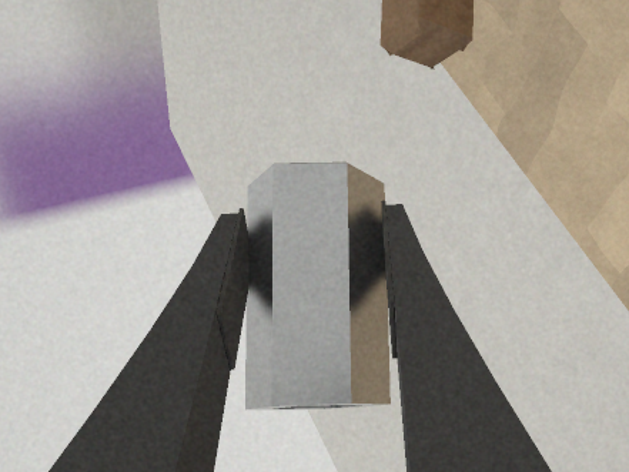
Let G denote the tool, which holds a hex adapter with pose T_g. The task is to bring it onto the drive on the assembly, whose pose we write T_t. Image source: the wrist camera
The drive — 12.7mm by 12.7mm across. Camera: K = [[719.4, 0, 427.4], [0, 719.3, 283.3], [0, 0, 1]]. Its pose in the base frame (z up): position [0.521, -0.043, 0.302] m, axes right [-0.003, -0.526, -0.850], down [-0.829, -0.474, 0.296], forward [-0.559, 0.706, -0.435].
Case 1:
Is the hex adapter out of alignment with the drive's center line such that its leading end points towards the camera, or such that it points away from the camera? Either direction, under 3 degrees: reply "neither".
neither

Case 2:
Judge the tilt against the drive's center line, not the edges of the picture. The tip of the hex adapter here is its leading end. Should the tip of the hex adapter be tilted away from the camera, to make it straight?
No

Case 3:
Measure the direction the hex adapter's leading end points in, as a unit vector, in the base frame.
[0.70, 0.62, -0.34]

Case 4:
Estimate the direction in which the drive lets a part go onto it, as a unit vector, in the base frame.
[0.72, 0.58, -0.39]

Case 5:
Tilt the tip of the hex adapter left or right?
Right

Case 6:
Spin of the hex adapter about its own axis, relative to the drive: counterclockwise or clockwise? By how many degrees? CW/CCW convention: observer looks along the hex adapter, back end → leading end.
counterclockwise, 2 degrees

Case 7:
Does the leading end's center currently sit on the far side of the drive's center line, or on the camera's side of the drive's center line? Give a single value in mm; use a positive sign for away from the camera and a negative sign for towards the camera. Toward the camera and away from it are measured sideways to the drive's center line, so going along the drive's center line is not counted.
10
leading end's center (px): (316, 183)
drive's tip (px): (425, 52)
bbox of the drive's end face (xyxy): [386, 31, 466, 71]
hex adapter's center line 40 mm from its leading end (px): (318, 398)
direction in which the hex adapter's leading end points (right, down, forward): [-0.04, -0.98, 0.20]
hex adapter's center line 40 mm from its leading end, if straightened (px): (304, 398)
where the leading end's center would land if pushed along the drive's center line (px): (322, 71)
